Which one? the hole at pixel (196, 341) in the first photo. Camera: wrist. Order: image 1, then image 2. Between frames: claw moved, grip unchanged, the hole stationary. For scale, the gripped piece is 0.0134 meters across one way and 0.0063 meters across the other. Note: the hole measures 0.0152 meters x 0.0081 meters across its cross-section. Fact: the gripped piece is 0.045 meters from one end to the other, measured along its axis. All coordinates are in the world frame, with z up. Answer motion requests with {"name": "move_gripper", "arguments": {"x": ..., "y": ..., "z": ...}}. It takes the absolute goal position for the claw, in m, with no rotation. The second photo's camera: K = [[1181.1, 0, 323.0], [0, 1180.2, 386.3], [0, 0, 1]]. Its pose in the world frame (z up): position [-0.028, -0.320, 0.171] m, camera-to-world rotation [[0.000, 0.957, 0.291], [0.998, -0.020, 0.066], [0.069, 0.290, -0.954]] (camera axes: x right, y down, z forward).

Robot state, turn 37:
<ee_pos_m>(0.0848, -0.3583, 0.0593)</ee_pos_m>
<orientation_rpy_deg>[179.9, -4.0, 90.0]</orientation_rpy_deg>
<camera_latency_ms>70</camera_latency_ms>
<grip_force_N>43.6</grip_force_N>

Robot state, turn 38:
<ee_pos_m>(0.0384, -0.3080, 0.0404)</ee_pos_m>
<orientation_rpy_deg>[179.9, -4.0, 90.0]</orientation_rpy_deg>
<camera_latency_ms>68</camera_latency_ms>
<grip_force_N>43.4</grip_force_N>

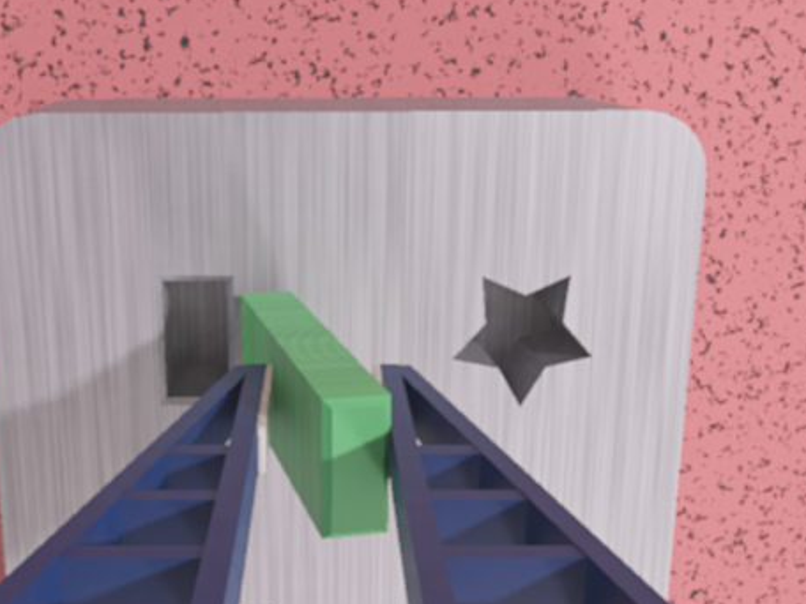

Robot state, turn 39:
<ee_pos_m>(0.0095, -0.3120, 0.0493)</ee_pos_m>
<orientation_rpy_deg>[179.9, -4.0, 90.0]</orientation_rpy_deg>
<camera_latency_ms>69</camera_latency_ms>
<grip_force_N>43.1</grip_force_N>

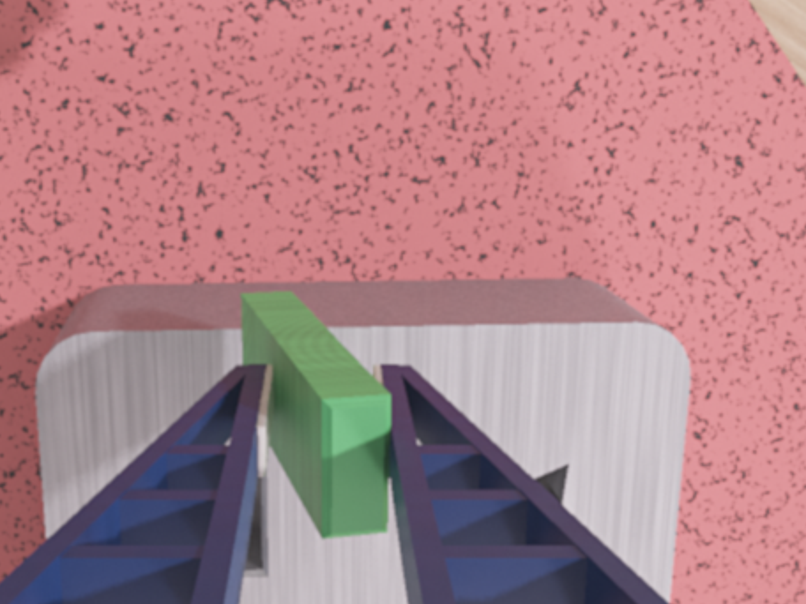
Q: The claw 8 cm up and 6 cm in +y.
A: {"name": "move_gripper", "arguments": {"x": 0.0095, "y": -0.2520, "z": 0.1293}}
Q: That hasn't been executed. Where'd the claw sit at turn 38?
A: (0.0384, -0.3080, 0.0404)
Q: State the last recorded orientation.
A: [179.9, -4.0, 90.0]
